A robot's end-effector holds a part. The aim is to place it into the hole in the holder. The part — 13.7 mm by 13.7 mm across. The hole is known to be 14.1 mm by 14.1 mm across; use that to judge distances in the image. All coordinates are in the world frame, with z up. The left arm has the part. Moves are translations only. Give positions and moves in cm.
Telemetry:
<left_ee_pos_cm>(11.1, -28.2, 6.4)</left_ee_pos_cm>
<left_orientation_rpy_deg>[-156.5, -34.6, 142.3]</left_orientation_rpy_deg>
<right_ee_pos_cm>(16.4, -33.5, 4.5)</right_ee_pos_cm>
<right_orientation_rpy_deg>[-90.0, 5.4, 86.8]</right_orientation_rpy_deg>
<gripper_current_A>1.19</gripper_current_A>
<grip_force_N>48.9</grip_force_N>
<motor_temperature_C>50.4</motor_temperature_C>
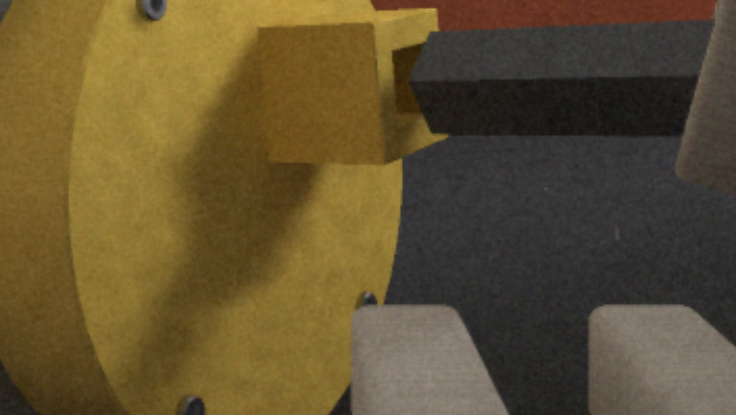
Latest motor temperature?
50.4 C
